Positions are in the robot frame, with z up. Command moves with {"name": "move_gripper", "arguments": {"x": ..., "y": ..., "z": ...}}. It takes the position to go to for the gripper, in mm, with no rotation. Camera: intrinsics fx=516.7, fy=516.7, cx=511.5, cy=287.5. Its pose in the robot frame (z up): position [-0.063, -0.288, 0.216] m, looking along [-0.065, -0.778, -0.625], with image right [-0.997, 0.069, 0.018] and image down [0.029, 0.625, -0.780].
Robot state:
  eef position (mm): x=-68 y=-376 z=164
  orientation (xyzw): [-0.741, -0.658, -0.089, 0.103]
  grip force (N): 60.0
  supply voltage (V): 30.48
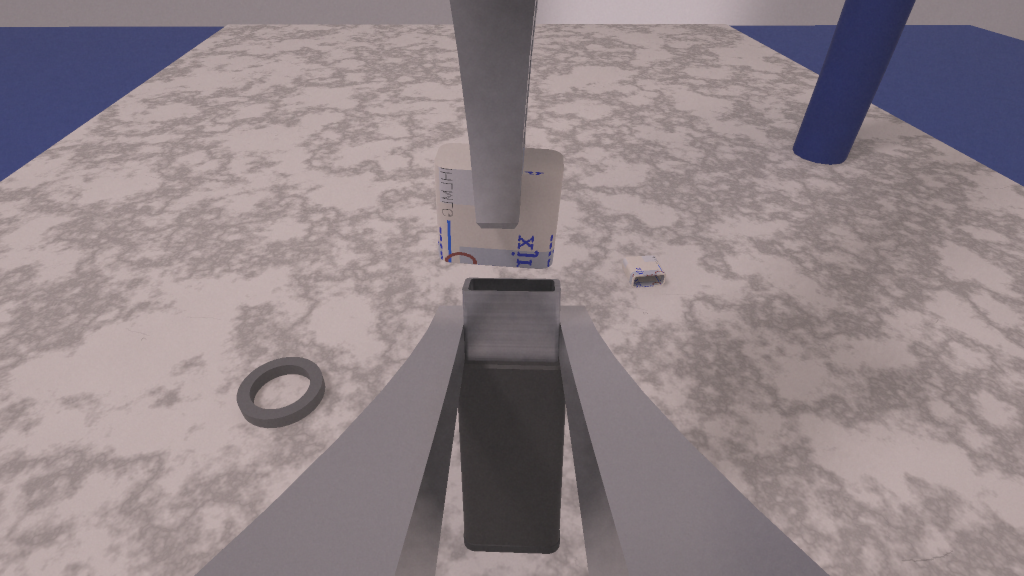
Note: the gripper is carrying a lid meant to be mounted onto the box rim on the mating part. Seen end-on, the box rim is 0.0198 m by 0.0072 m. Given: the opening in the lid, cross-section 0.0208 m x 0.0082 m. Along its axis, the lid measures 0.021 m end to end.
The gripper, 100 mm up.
{"name": "move_gripper", "arguments": {"x": -68, "y": -376, "z": 264}}
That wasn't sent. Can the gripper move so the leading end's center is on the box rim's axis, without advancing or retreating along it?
{"name": "move_gripper", "arguments": {"x": -71, "y": -371, "z": 166}}
